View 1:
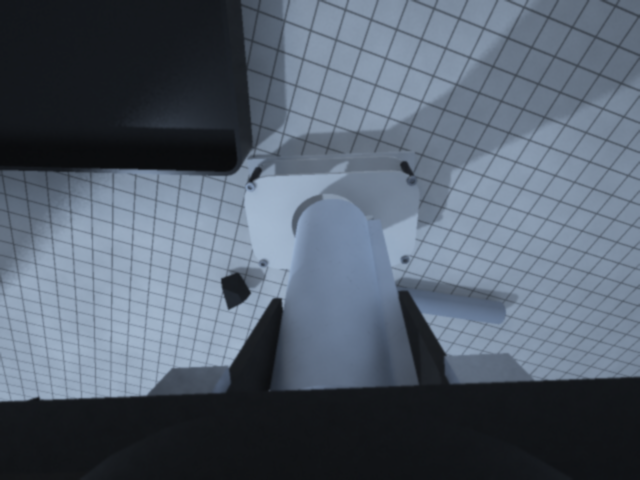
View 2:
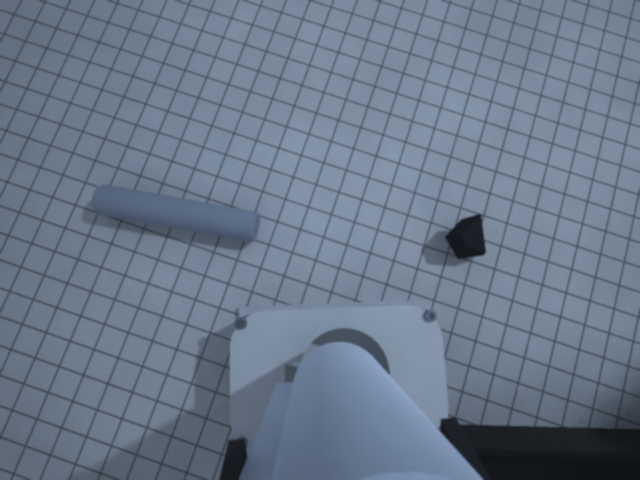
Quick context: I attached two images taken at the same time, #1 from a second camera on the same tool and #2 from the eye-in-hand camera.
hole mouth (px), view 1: (327, 226)
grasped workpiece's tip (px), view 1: (332, 230)
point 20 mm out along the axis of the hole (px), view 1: (326, 244)
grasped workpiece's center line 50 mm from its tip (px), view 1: (332, 284)
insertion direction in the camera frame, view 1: [0.03, -0.53, 0.85]
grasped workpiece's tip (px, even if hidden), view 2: (339, 389)
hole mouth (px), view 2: (344, 374)
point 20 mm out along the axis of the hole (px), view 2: (348, 385)
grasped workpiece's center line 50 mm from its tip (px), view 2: (350, 433)
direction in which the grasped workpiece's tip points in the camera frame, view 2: [-0.02, 0.14, 0.99]
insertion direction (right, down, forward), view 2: [-0.02, 0.14, 0.99]
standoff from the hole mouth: 10.8 mm
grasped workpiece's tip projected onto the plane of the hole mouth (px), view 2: (337, 383)
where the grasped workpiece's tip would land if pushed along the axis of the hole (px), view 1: (332, 221)
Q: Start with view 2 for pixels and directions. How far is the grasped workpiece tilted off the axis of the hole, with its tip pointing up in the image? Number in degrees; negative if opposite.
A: 0
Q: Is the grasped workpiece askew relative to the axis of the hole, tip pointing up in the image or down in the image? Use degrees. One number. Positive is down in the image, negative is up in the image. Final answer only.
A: 0
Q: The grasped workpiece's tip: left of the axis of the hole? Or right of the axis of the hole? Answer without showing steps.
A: left
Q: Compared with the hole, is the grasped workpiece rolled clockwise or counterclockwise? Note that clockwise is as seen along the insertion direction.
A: counterclockwise
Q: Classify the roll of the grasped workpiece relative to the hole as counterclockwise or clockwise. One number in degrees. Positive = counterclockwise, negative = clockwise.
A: +3
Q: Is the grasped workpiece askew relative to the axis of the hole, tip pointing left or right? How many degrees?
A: 0°
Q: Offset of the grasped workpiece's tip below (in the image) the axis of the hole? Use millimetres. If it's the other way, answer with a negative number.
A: +3.7
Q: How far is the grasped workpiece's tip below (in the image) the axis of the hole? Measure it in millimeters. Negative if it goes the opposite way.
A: +3.7
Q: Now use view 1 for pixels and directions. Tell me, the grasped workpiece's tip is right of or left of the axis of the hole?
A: right
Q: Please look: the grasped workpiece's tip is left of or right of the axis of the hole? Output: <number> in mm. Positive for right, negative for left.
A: +3.3
